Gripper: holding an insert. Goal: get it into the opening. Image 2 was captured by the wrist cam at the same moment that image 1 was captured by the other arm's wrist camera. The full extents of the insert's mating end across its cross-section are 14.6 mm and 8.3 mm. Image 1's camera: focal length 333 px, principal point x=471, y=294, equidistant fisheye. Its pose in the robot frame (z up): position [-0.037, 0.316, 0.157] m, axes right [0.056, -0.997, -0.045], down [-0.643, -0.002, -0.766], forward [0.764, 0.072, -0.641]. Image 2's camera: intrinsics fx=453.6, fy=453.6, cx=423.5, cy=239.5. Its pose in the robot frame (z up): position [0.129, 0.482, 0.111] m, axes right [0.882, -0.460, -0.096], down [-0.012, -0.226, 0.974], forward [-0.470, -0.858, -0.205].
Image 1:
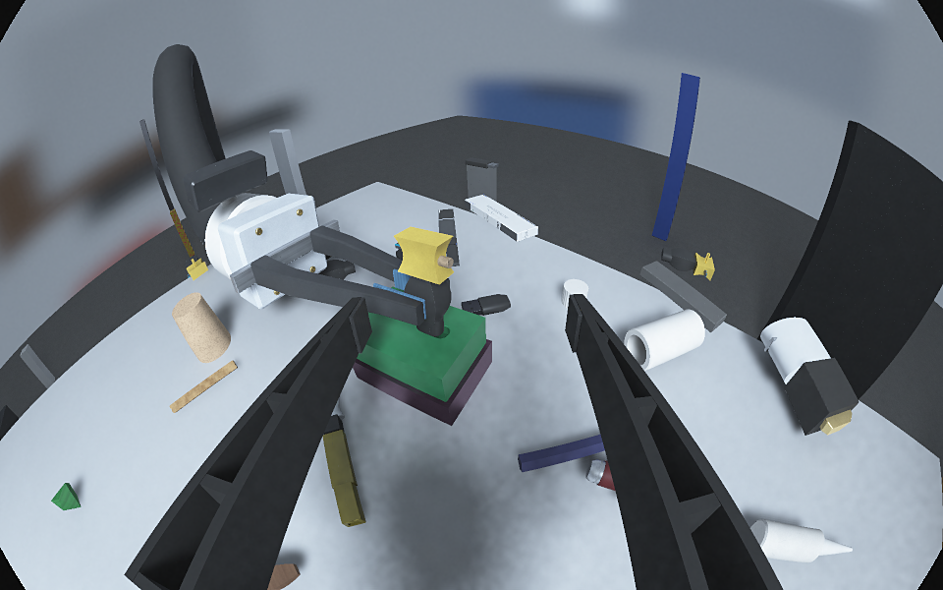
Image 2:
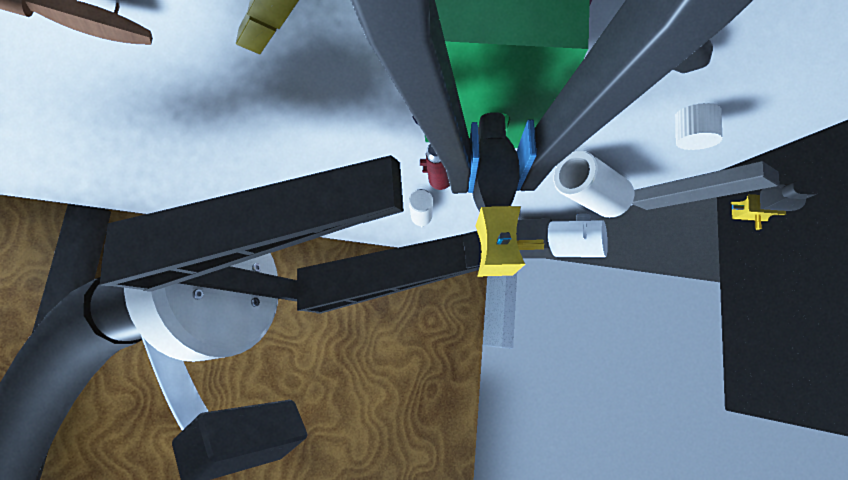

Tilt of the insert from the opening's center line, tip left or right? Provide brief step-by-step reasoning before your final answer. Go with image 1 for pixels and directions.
Tip at x=430, y=329
50 mm back along its center line: x=423, y=237
If it were straight, that would be at x=415, y=243
The difference has a component of 8.5 px right
At about 2.4 px/mm, that's 8.5 / 2.4 = 3.5 mm
Its back end leans asin(3.5 / 50) = 4° that way, so its tip points left
Answer: Left

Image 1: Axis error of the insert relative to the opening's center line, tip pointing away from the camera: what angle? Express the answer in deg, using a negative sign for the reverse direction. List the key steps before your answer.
If it were straight, the insert would be seen about 45° from end-on
It's seen about 51° from end-on
Its back end leans 51 - 45 = 6° away from the camera, so its tip points toward the camera
Answer: -6

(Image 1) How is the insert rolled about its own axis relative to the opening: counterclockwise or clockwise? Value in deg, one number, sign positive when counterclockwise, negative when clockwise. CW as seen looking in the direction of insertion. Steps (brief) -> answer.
Across its tip, its midline runs from x=419, y=324 to x=441, y=333
Matched to the opening, that would run from x=419, y=325 to x=441, y=333
So it's rolled about 1° clockwise
Answer: -1

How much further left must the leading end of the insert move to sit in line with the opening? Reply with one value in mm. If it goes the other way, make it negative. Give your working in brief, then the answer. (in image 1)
Tip at x=430, y=329, opening at x=435, y=329
Gap along the axis ≈ 0.7 mm
Pushed straight in, it lands at x=430, y=330
Its miss has a component of 4.9 px left
Scale that way ≈ 1.98 px/mm
Offset = 4.9 / 1.98 = 2.5 mm
Answer: -2.5

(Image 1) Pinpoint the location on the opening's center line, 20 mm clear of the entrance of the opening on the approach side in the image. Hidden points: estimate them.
x=430, y=299

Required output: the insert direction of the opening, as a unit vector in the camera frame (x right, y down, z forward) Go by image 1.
[0.04, 0.77, 0.64]

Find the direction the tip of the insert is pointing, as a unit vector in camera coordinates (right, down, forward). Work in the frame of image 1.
[0.00, 0.83, 0.55]

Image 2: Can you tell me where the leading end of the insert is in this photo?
x=490, y=122

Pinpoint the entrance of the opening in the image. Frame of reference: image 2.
x=494, y=123

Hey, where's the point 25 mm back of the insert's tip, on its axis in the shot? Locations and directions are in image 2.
x=495, y=193

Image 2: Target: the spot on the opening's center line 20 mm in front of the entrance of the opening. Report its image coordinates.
x=491, y=178

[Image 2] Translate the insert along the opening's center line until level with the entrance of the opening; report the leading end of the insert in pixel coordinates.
x=490, y=120
